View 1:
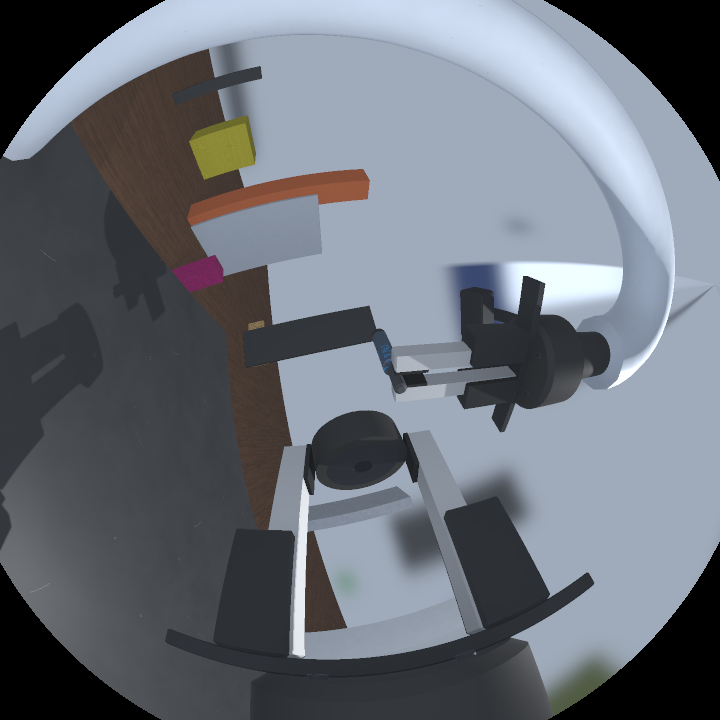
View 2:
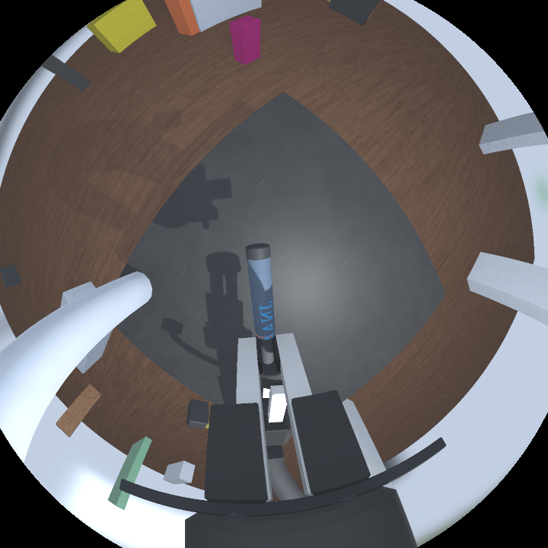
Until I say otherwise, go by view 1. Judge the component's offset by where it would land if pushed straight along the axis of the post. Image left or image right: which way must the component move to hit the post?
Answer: Image right
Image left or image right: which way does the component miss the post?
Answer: Image left
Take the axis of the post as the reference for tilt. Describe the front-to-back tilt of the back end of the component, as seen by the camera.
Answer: Leaning away from the camera
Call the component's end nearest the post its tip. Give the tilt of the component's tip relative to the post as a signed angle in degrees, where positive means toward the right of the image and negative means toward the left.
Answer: -7°
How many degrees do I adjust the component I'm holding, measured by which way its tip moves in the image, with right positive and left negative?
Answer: 7°
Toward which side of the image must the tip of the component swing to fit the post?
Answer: Right
